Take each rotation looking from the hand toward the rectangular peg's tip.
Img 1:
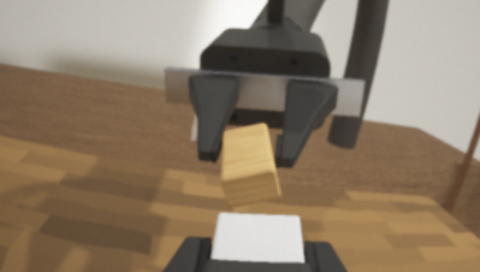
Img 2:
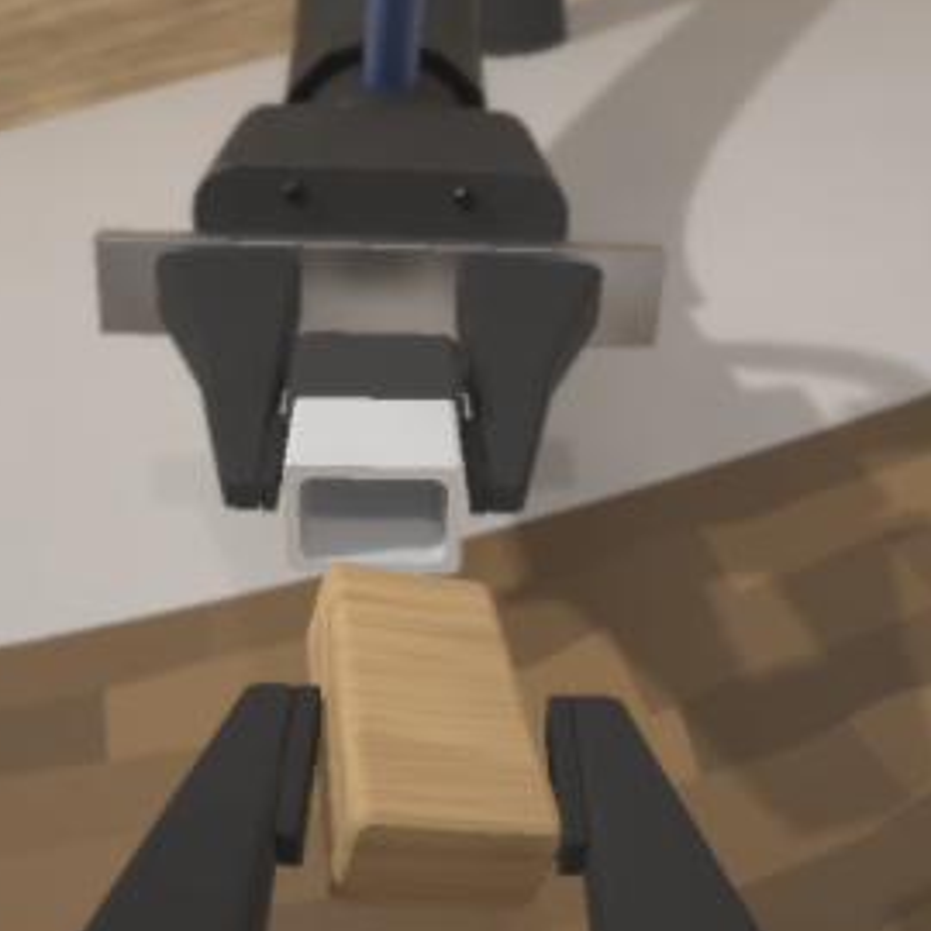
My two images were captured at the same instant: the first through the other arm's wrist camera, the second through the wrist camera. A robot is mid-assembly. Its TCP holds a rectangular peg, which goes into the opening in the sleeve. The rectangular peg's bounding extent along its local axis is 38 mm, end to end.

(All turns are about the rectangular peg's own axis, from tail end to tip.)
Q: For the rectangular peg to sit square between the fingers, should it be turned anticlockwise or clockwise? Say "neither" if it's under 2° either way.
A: Anticlockwise
